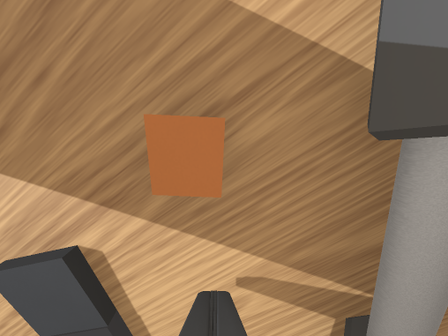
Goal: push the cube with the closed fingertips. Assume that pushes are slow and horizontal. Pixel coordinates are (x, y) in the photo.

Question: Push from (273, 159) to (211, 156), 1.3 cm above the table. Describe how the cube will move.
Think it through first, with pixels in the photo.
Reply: In the photo, it goes mostly left.
The center of mass is at (190, 155).
The push's line passes through the center of mass.
Pushing left, through the center of mass, slides it with almost no turn.
Answer: It slides along with almost no turn.
